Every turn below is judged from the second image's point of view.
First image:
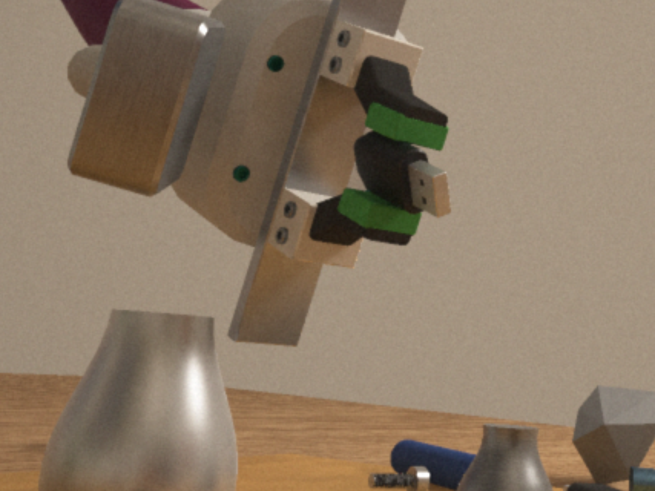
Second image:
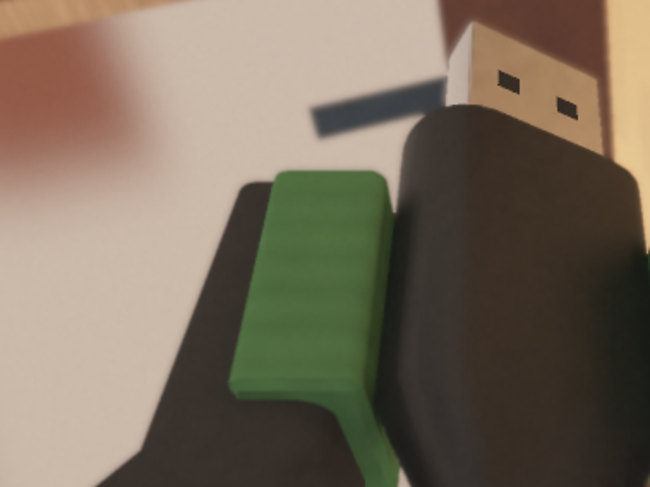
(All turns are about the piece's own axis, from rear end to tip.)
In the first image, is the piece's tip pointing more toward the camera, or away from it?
Toward

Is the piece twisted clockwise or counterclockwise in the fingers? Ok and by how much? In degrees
Clockwise, 29°

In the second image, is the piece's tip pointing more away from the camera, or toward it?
Away

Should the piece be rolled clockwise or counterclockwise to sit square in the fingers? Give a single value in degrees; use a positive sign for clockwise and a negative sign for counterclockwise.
-29
